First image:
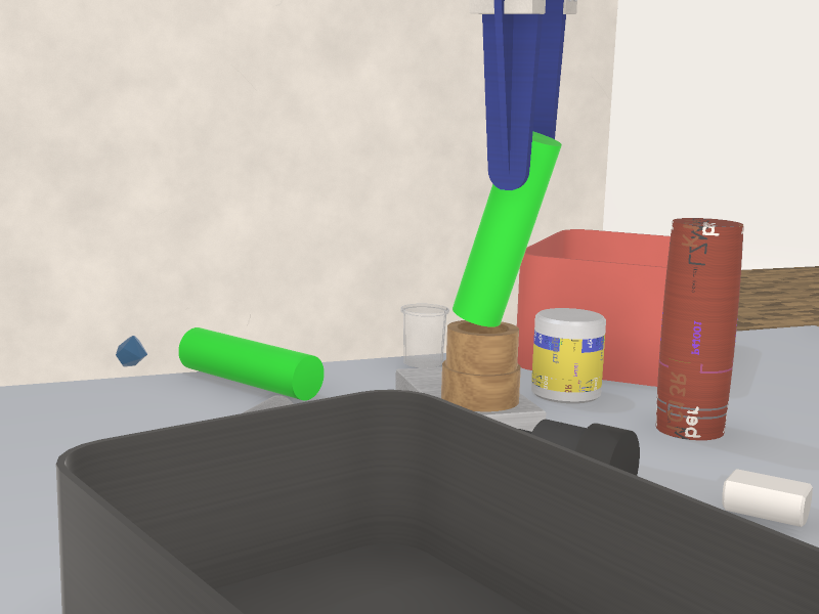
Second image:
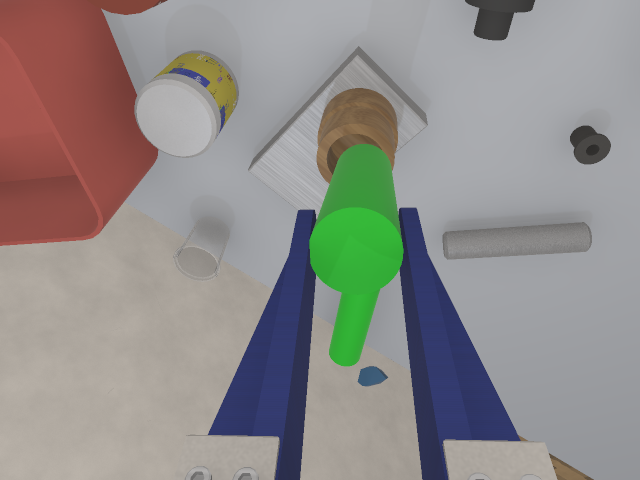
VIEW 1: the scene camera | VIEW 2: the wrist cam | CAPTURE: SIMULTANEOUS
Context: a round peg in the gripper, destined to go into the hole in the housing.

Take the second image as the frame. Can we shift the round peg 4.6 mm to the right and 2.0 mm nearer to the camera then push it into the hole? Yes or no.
No. That move goes the wrong way. Swing the round peg's back end 17° further from the camera, pivoting on its tip. Shift the round peg 4.6 mm to the left and 2.0 mm nearer to the camera. Then push it straight in.

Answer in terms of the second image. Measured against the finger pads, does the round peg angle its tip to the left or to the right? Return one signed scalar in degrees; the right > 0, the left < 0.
2
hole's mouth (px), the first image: (483, 327)
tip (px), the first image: (476, 315)
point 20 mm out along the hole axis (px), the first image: (484, 291)
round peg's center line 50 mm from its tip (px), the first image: (504, 230)
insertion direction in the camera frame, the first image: [-0.03, 0.98, 0.21]
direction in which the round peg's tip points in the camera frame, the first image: [-0.28, 0.90, 0.34]
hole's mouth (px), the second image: (355, 160)
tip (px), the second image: (363, 171)
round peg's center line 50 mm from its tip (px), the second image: (360, 201)
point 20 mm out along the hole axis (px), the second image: (353, 181)
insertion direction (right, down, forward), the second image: [0.11, -0.62, 0.78]
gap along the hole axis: 7.2 mm
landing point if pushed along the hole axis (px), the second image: (364, 164)
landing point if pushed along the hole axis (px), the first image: (475, 328)
